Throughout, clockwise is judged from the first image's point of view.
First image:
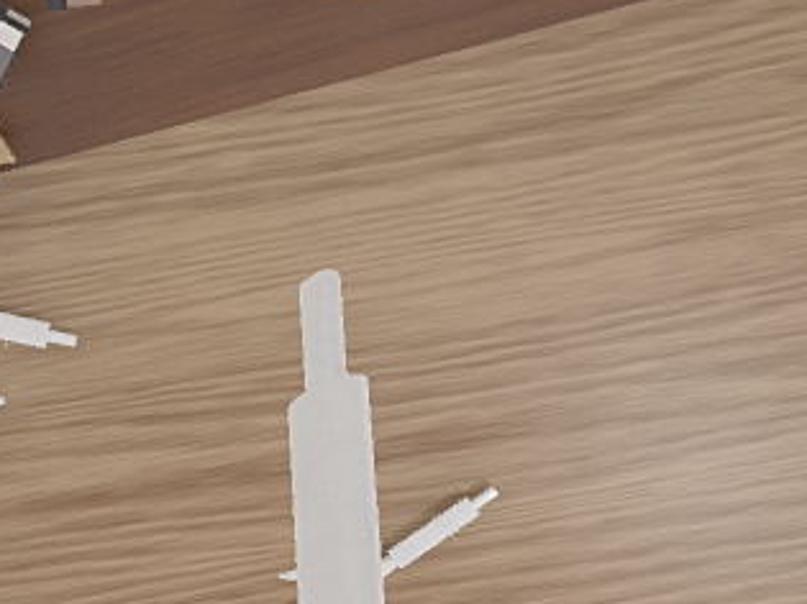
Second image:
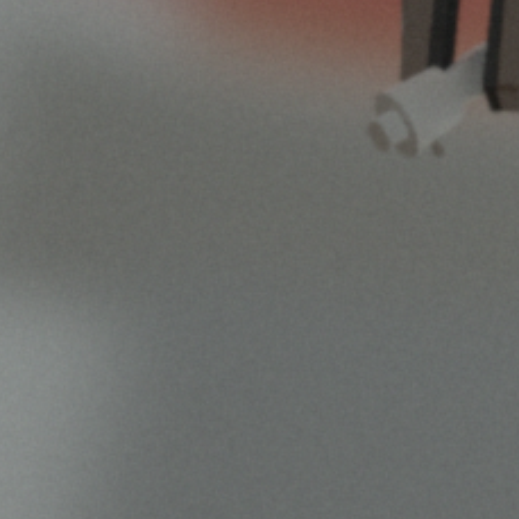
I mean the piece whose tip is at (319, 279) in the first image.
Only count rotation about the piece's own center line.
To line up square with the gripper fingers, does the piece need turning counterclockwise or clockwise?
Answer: counterclockwise
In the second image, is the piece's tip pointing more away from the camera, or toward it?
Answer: toward
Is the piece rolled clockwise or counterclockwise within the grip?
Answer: clockwise
